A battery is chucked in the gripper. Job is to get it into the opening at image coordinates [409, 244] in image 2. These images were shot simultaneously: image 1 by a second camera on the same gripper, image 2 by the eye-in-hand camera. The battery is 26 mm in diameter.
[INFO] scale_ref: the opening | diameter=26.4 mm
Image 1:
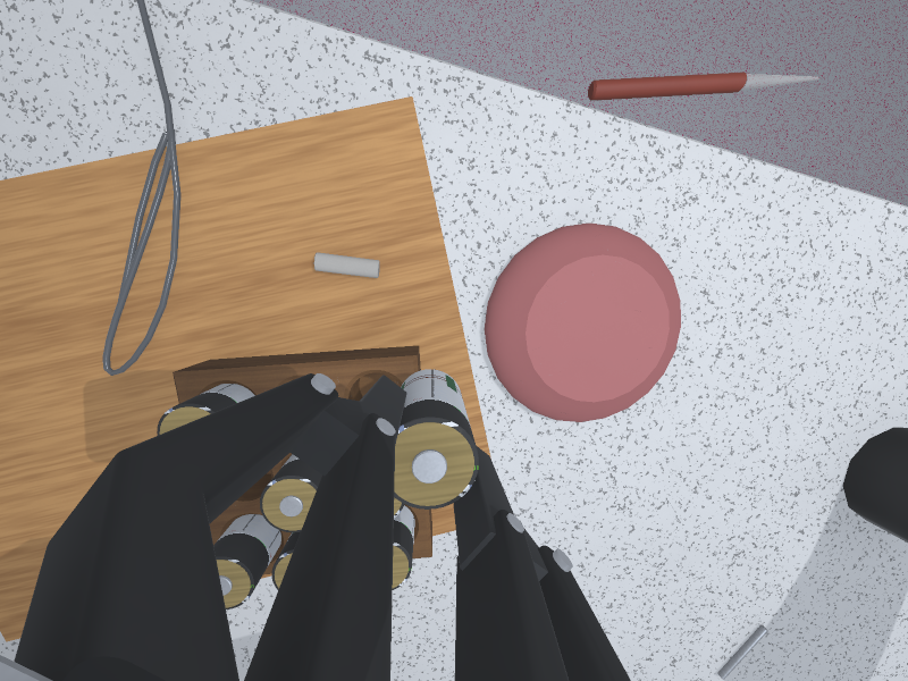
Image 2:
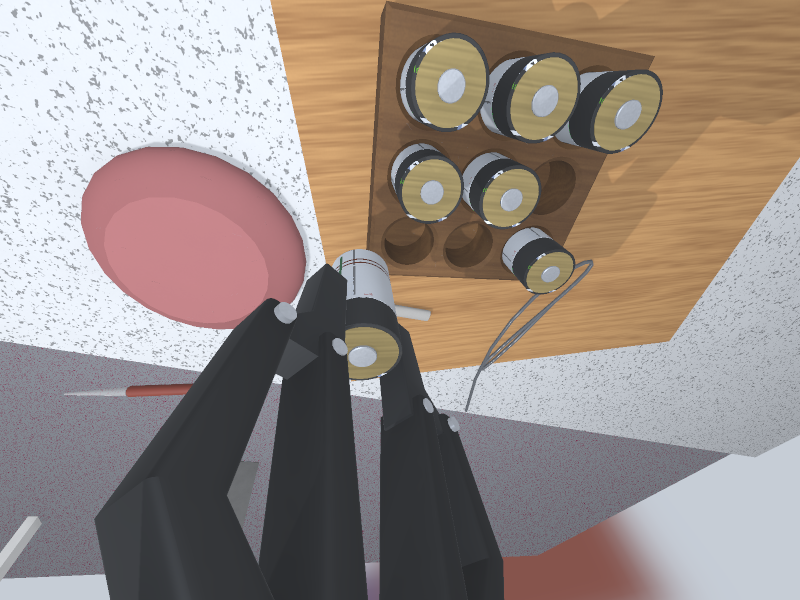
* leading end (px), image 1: x=429, y=399
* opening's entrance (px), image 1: x=376, y=401
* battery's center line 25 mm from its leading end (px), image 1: x=429, y=425
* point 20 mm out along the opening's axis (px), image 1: x=368, y=417
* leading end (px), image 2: x=360, y=274
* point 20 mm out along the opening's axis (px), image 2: x=416, y=262
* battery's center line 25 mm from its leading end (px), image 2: x=361, y=307
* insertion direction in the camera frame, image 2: [-0.13, -0.59, 0.80]
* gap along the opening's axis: 22 mm
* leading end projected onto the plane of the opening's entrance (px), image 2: x=359, y=252
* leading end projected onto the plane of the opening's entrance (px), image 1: x=430, y=384
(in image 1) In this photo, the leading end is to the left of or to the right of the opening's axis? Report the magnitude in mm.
23 mm right
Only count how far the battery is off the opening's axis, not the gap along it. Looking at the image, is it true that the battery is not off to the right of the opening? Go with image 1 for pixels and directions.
No
